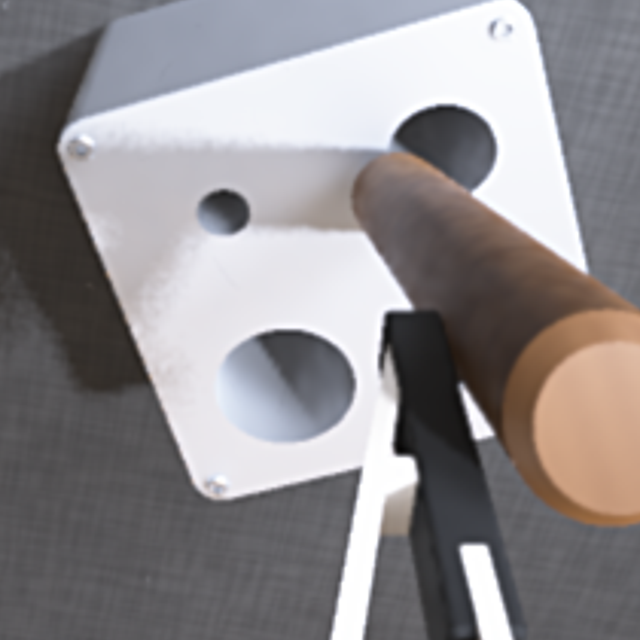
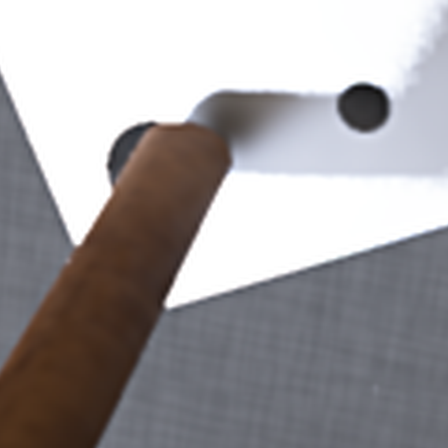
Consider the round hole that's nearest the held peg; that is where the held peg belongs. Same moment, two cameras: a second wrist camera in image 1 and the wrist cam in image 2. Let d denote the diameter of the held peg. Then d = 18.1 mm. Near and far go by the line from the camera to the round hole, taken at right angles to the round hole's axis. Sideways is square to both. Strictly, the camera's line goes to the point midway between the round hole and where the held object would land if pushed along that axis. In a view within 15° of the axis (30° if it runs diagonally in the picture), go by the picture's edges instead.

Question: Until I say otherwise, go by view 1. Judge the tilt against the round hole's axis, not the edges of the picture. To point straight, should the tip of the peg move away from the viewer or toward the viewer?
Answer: toward
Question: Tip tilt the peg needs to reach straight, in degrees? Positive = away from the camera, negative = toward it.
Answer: -19°
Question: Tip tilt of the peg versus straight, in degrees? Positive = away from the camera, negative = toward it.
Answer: +19°
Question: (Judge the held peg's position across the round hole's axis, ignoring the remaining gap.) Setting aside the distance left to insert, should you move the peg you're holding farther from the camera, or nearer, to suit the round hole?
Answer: Nearer
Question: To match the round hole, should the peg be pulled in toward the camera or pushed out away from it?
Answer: Pulled in
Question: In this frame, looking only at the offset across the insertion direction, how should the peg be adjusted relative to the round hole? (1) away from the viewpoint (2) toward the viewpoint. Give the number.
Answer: 2
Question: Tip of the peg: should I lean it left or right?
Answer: Right.
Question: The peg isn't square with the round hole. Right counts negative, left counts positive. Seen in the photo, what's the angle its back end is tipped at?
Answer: -8°
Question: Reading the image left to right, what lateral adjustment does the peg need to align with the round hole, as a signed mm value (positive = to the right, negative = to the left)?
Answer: +12 mm
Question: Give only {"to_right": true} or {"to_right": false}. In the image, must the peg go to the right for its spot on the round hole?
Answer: {"to_right": true}
